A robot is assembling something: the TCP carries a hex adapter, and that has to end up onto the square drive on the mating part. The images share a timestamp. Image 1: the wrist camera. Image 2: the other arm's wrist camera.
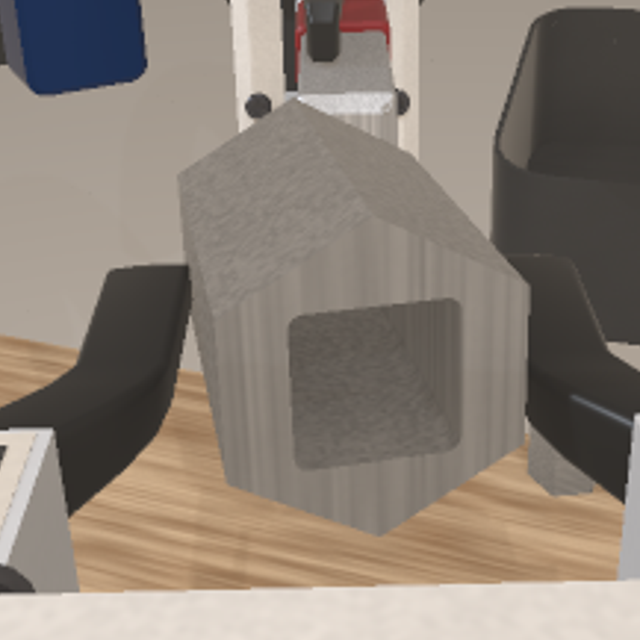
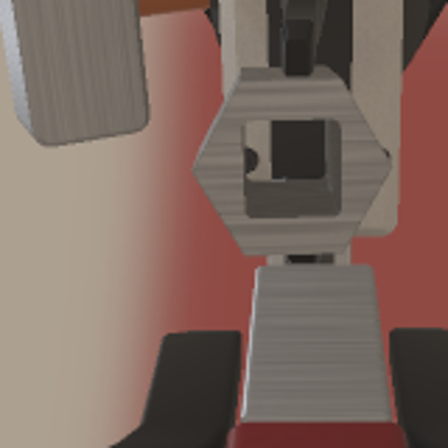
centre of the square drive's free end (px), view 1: x=348, y=146
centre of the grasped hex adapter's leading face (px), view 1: x=298, y=226
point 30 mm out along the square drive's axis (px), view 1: x=353, y=246
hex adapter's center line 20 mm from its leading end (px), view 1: x=338, y=307
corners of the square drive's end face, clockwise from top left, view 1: x=305, y=108, x=389, y=105, x=389, y=183, x=308, y=186
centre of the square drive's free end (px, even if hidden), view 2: x=315, y=309
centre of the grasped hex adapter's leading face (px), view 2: x=292, y=169
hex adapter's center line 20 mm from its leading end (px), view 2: x=287, y=150
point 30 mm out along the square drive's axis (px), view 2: x=314, y=211
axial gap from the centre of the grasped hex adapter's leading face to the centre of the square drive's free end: 31.0 mm
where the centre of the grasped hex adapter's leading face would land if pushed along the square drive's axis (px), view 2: x=288, y=263
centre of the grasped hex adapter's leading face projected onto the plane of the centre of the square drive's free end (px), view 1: x=303, y=126
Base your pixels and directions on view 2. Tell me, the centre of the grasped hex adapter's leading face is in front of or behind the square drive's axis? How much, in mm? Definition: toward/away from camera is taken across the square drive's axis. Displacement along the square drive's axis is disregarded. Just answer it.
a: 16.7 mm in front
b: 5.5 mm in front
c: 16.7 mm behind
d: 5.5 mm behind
b
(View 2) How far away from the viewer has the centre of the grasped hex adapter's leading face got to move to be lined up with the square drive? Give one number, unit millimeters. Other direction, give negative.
5.5
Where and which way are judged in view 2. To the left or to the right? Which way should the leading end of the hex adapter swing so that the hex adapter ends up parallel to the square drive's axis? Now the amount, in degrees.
3° left
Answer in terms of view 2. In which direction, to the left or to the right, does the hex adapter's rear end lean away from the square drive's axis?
left
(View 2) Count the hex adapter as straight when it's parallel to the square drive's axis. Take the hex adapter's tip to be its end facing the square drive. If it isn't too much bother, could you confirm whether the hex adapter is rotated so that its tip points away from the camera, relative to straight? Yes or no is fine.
No
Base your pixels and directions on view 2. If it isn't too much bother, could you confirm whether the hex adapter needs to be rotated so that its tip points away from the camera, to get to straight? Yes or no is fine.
Yes
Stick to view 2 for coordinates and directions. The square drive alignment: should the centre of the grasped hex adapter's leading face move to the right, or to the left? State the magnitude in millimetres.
3.0 mm right
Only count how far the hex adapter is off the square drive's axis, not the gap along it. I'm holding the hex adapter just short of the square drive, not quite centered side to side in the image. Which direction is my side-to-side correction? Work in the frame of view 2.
Rightward.
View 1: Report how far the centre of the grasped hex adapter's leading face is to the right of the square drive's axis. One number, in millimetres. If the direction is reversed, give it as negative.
-5.7
